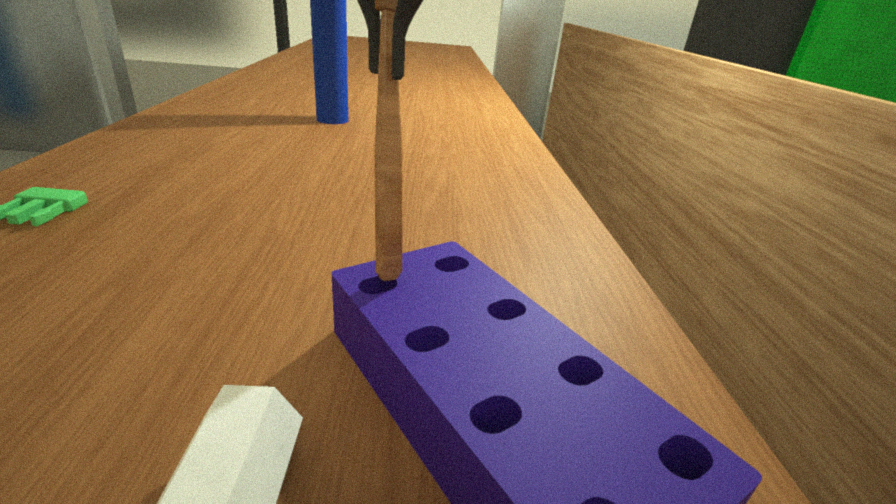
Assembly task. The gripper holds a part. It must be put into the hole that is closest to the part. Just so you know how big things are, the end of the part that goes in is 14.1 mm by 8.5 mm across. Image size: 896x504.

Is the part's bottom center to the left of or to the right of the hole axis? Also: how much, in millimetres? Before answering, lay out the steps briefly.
Bottom at (389, 278), hole at (378, 284)
Gap along the axis ≈ 1.5 mm
Pushed straight in, it lands at (389, 281)
Its miss has a component of 11.0 px to the right
Scale that way ≈ 2.0 px/mm
Offset = 11.0 / 2.0 = 5.5 mm
Answer: Right, 5.5 mm
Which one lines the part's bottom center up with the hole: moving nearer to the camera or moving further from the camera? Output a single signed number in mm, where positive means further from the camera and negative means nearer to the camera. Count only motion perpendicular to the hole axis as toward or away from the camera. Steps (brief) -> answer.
Bottom at (389, 278), hole at (378, 284)
Gap along the axis ≈ 1.5 mm
Pushed straight in, it lands at (389, 281)
Its miss has a component of 3.2 px further from the camera
Scale that way ≈ 1.1 px/mm
Offset = 3.2 / 1.1 = 2.9 mm
Answer: -2.9
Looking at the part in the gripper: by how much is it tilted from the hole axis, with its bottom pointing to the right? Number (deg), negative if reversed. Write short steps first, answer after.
Bottom at (389, 278)
50 mm back along its center line: (388, 178)
If it were straight, that would be at (391, 186)
The difference has a component of 2.2 px to the left
At about 2.15 px/mm, that's 2.2 / 2.15 = 1.0 mm
Its rear end leans asin(1.0 / 50) = 1° that way, so its bottom points to the right
Answer: 1
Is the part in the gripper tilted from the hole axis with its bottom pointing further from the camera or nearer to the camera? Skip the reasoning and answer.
Nearer
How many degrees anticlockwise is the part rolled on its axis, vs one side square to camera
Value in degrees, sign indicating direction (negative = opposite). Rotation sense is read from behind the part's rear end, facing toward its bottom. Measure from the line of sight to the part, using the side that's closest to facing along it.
27
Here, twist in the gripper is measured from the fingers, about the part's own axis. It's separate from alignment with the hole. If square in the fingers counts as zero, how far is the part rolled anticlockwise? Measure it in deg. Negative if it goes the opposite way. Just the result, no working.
-11
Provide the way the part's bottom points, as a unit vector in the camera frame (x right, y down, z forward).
[-0.02, 0.98, 0.19]
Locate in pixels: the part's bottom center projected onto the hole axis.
(378, 282)
